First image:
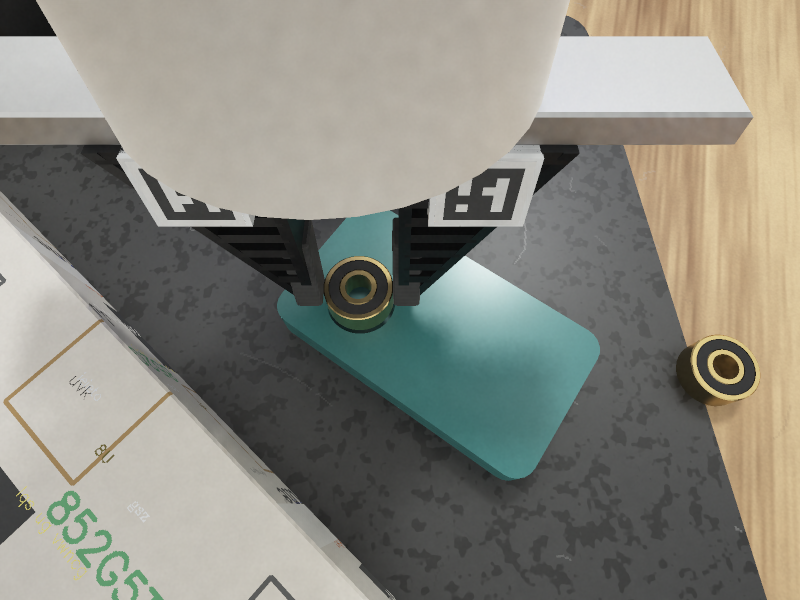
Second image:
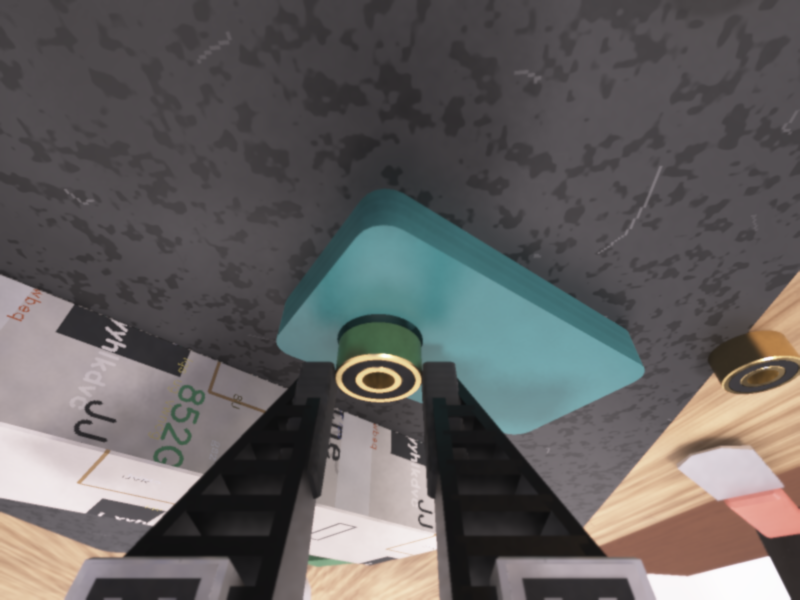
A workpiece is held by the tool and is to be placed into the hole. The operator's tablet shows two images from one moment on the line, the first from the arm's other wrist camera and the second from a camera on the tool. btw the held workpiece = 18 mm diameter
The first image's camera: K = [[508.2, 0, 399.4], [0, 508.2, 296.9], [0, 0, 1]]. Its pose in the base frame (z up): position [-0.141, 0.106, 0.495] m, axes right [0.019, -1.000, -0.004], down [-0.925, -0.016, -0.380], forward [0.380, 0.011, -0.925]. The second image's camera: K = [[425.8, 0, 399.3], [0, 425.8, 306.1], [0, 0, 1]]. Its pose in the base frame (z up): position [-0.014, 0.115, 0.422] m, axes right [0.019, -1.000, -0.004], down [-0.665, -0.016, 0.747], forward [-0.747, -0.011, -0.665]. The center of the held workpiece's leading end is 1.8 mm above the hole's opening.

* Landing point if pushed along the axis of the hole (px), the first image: [361, 301]
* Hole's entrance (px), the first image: [361, 300]
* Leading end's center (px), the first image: [360, 298]

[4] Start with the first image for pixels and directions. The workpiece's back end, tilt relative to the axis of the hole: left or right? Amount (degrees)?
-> 0°
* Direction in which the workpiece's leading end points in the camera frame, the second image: [0.00, -0.75, 0.66]
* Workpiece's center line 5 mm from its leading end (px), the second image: [379, 367]
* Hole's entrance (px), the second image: [380, 341]
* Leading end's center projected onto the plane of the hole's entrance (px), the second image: [380, 341]
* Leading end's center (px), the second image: [379, 348]
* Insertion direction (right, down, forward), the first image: [0.00, 0.38, 0.92]
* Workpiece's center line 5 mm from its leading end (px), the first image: [359, 291]
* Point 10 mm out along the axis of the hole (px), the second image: [378, 380]
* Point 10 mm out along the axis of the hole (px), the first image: [358, 286]
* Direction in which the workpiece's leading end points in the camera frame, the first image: [0.00, 0.38, 0.93]
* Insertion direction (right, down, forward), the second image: [0.00, -0.75, 0.66]
